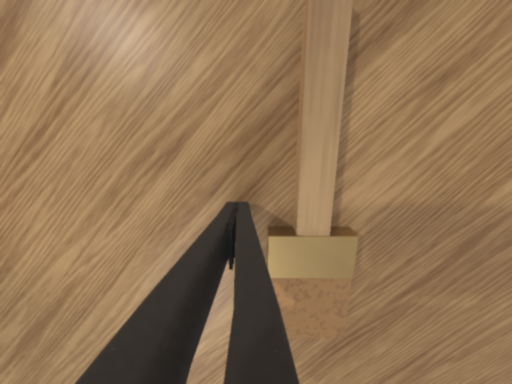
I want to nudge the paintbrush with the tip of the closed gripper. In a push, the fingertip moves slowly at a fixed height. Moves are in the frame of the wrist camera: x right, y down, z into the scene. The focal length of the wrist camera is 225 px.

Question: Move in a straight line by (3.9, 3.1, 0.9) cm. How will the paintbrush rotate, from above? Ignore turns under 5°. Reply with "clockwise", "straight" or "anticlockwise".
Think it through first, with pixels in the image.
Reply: The push goes from (237, 217) to (306, 268).
In the image, it goes mostly right.
The center of mass is at (310, 229).
The push's line passes below the center of mass.
Pushing right, below the center of mass, turns it counterclockwise.
Answer: anticlockwise

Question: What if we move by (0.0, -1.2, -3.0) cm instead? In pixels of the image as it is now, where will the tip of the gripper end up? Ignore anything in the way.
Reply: (231, 196)
